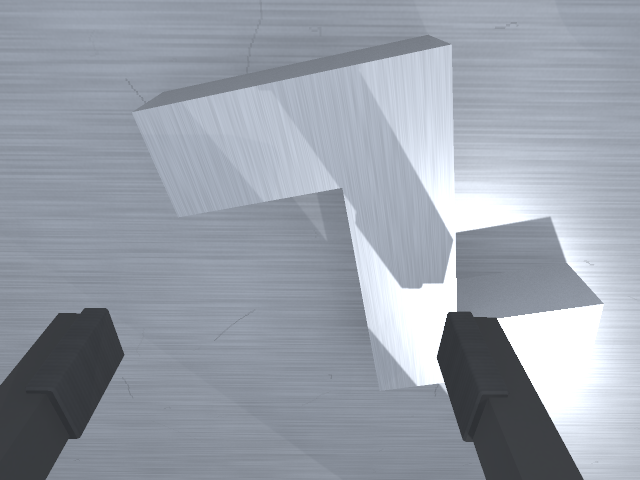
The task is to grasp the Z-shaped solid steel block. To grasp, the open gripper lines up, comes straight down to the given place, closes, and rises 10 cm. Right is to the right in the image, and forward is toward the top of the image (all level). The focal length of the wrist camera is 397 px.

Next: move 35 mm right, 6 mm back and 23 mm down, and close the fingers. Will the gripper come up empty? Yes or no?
Yes

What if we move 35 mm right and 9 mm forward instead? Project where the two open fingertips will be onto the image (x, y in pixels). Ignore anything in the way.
[241, 307] and [578, 311]

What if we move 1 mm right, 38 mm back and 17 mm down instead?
[168, 374] and [413, 376]

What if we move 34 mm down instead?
[160, 259] and [415, 262]

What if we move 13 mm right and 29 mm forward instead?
[138, 244] and [514, 248]

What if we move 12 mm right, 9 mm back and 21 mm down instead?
[186, 305] and [456, 308]

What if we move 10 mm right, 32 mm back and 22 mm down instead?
[193, 352] and [437, 354]
